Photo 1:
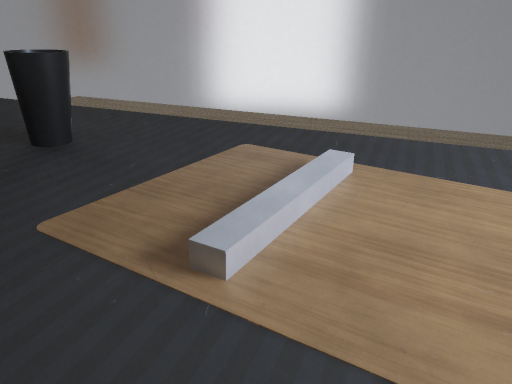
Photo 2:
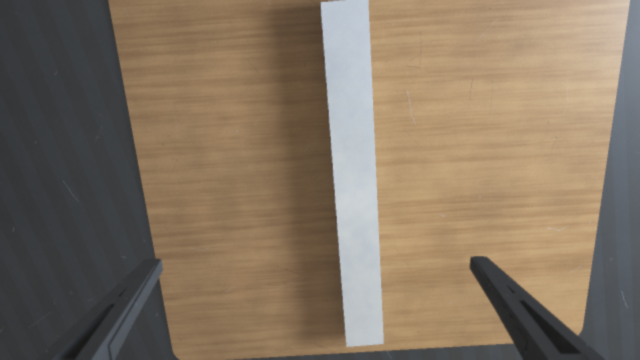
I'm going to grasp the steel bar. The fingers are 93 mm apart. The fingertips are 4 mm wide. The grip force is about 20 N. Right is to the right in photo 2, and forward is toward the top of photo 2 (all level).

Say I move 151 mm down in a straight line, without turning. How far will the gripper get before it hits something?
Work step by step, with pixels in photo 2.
Path of the gripper's tip: [316, 263] to [313, 138]
Height above the table: 176 mm to 25 mm
Nothing is in the way.
Answer: All the way
